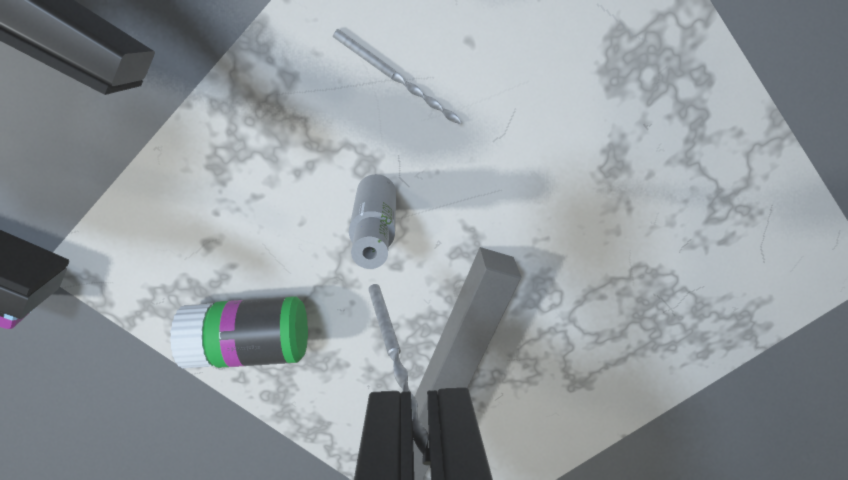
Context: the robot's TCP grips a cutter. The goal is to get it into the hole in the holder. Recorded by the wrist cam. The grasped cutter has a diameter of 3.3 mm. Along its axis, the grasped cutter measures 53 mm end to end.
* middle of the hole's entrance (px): (369, 253)
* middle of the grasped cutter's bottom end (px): (373, 287)
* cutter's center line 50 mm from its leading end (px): (424, 449)
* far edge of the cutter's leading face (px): (373, 291)
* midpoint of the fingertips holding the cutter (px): (420, 417)
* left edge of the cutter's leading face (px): (368, 288)
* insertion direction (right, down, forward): [-0.03, -0.45, 0.89]
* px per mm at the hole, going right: 3.3
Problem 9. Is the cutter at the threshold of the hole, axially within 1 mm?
no
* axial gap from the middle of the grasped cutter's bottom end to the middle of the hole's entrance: 17 mm
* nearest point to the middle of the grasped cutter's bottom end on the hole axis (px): (366, 282)
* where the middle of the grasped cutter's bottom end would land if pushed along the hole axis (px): (376, 257)
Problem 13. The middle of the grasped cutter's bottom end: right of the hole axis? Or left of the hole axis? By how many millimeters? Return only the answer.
right, 2 mm
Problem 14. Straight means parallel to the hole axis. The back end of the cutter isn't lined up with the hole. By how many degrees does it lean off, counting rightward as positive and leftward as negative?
+16°
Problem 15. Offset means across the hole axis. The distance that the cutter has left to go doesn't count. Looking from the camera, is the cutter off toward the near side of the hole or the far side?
Far side
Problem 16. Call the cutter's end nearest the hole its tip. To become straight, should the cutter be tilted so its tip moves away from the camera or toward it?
It should be tilted so its tip moves away from the camera.
